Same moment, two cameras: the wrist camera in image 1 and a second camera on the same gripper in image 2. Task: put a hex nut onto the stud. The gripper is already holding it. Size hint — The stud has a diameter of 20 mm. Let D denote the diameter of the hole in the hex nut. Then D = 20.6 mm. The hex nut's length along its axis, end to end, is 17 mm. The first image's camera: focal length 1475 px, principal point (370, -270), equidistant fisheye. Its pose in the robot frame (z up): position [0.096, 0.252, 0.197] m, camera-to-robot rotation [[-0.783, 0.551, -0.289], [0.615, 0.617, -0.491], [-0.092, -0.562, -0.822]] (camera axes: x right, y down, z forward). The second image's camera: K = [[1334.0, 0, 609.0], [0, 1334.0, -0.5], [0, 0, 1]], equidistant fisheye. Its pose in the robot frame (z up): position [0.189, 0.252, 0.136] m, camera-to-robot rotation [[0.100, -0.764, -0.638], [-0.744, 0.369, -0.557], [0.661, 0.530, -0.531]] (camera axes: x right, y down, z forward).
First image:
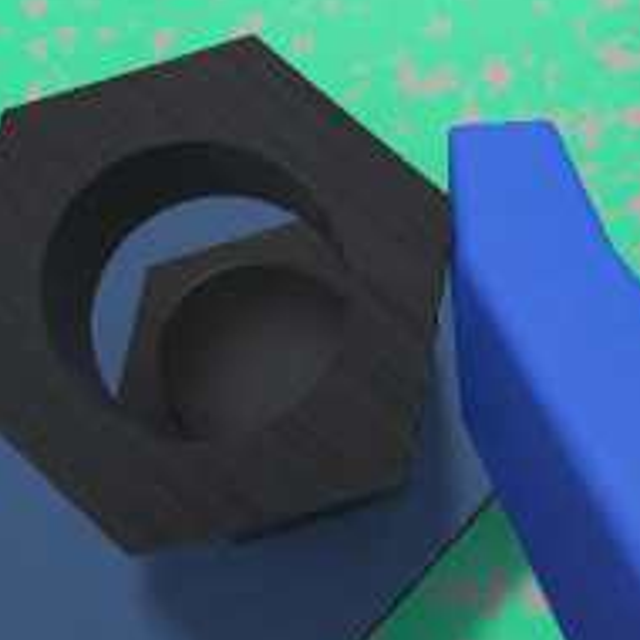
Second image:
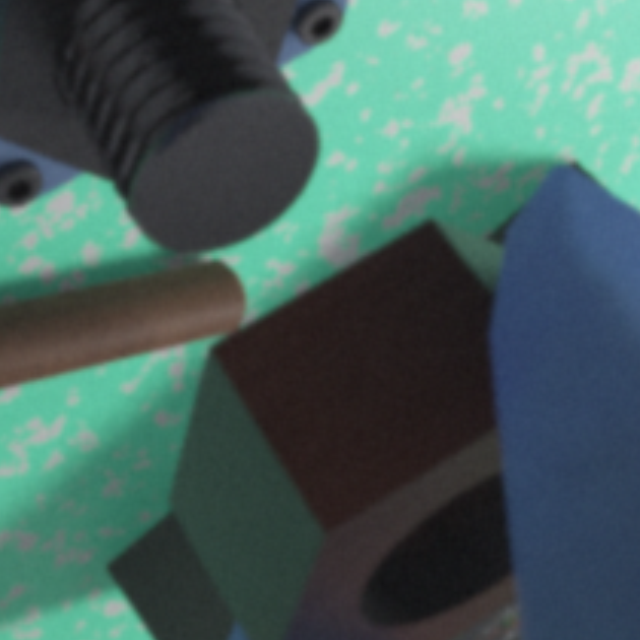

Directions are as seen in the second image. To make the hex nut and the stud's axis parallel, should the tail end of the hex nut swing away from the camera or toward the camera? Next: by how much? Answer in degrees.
0°
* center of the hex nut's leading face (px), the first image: (223, 324)
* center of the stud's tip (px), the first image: (254, 358)
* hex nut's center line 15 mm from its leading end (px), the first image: (196, 293)
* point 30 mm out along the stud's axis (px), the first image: (214, 311)
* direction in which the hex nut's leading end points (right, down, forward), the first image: [0.03, 0.51, 0.86]
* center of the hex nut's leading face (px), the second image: (362, 381)
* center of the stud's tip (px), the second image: (231, 181)
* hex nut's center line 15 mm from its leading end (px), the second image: (463, 524)
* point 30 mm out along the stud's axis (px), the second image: (398, 430)
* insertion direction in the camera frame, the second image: [-0.59, -0.57, 0.57]
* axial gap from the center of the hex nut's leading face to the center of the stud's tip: 25 mm
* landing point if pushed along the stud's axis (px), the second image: (229, 181)
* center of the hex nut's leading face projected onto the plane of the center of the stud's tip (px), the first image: (254, 360)
